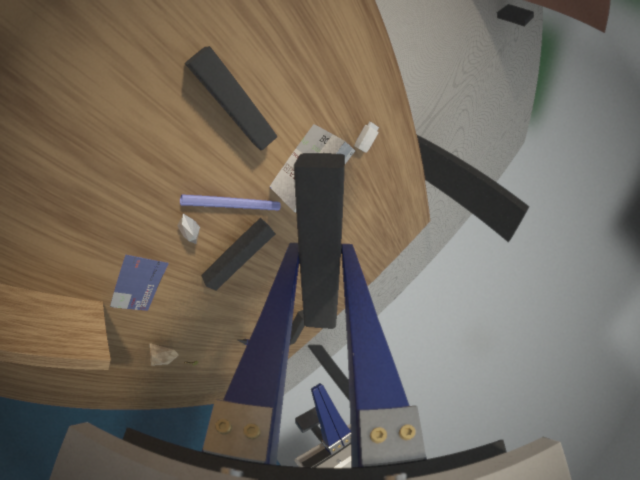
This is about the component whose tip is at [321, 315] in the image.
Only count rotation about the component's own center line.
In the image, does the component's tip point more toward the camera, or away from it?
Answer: away
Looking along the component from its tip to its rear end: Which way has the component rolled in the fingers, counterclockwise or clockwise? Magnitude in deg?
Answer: counterclockwise, 5°
